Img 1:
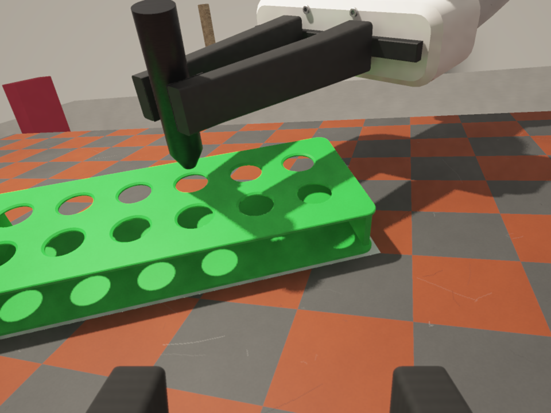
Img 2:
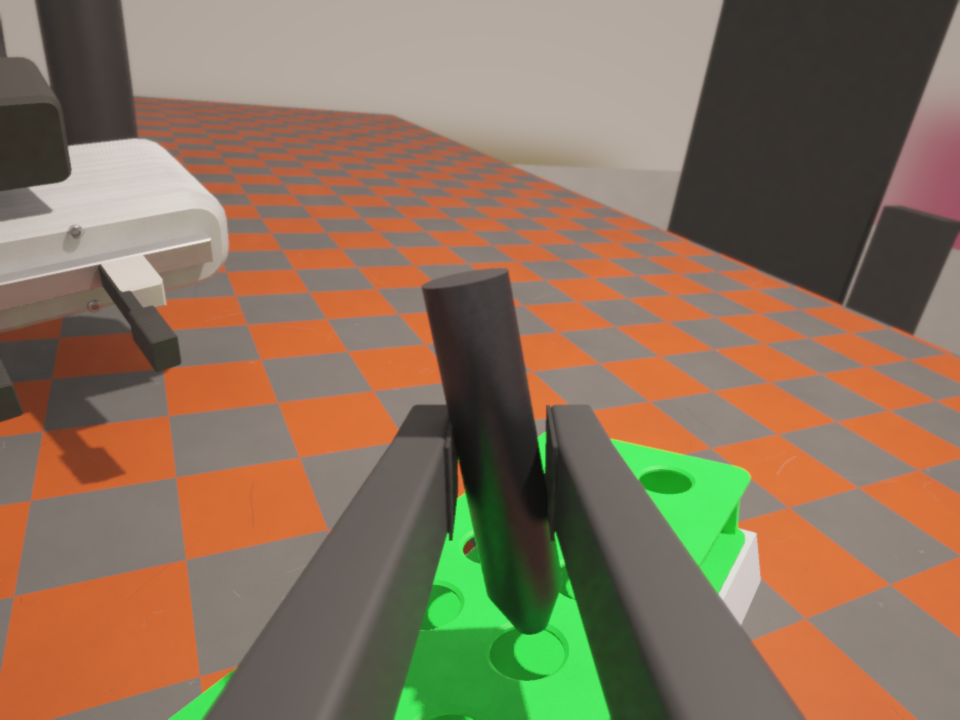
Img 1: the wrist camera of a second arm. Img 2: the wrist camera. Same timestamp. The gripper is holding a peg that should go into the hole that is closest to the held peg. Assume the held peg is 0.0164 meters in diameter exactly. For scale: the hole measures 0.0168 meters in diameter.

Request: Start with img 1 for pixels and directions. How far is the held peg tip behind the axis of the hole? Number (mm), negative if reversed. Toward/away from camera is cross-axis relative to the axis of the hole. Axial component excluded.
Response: 2.3

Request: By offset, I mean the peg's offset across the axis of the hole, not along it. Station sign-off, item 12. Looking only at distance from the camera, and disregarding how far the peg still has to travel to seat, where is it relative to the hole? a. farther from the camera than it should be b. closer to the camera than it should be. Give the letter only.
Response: a

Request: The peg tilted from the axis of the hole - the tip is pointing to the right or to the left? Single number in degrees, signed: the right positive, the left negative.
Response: -1

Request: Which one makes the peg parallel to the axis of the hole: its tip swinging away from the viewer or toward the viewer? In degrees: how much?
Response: toward, 8 degrees
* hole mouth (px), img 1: [191, 181]
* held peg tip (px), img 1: [189, 164]
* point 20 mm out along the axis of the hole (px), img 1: [182, 147]
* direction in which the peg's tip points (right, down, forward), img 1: [0.01, 0.70, 0.72]
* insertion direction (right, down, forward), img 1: [0.07, 0.78, 0.62]
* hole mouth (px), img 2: [526, 648]
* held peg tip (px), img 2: [531, 623]
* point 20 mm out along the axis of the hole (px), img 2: [522, 572]
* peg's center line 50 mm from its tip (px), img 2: [489, 406]
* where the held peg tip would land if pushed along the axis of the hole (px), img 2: [533, 655]
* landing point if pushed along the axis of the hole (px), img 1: [193, 178]

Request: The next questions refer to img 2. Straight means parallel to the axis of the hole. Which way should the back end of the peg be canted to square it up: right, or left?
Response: It should be canted right.
